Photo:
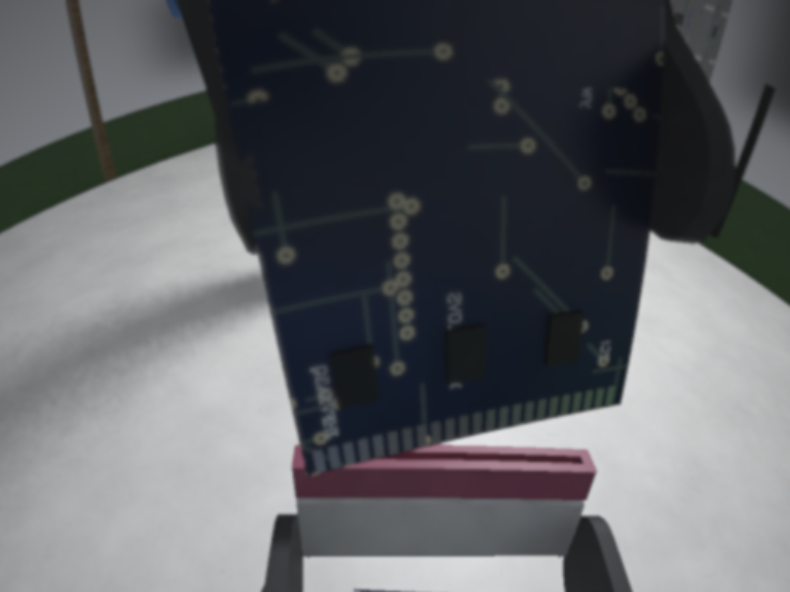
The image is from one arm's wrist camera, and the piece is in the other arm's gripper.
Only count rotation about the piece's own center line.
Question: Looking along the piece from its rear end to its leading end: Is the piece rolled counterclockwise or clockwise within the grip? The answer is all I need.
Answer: Counterclockwise
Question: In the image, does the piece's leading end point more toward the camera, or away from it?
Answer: Away
